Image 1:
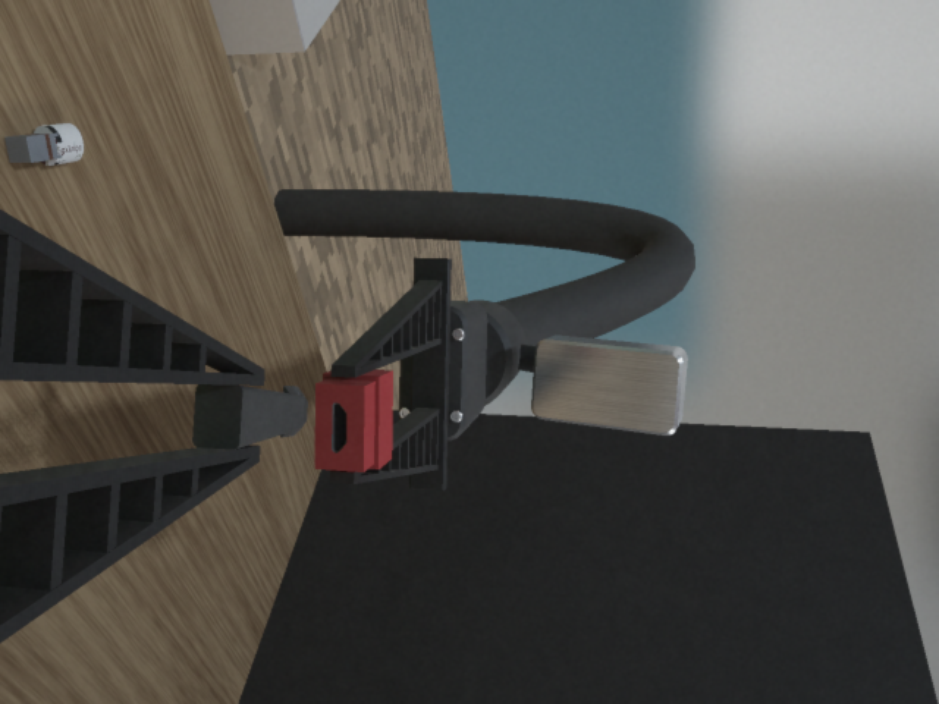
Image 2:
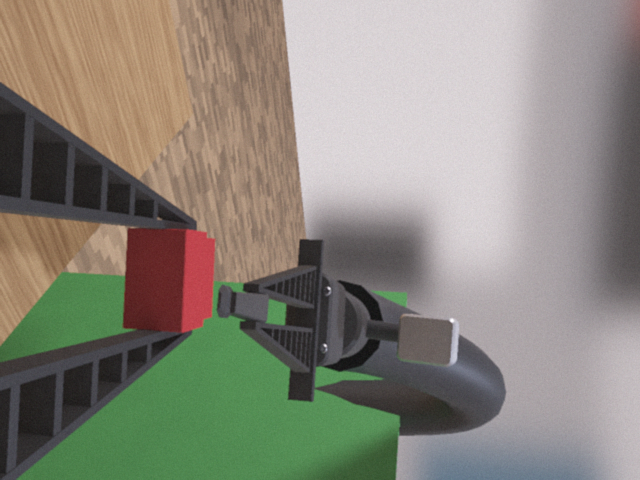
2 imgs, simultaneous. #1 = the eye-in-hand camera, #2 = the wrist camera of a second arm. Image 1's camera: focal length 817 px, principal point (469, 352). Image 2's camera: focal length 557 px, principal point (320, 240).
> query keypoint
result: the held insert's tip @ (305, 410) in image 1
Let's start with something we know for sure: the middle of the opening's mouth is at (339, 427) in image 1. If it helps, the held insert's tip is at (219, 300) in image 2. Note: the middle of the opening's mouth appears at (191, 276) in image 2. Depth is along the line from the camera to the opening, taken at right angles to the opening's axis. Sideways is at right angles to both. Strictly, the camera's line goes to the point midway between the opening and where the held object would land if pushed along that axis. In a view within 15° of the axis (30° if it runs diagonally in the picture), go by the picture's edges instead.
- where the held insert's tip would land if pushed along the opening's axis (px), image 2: (189, 306)
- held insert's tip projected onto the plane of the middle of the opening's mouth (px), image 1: (338, 395)
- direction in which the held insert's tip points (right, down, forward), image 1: [0.16, 0.05, 0.99]
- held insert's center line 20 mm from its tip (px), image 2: (238, 304)

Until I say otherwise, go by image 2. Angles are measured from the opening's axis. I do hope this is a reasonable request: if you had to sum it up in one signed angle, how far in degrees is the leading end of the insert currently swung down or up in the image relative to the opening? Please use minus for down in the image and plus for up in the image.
+8°

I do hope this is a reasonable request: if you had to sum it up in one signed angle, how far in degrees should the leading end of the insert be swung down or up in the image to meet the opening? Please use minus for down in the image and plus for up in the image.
-8°
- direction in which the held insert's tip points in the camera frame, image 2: [-0.18, -0.18, -0.97]
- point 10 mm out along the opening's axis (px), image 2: (204, 275)
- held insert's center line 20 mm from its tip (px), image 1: (272, 412)
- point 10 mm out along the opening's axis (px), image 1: (326, 435)

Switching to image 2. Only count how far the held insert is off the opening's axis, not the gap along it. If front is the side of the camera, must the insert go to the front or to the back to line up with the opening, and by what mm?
To the front, 2 mm.

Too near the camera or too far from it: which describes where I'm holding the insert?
Too far from it.

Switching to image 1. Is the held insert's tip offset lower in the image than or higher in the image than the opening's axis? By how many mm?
8 mm higher

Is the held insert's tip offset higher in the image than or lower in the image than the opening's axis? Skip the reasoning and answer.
higher
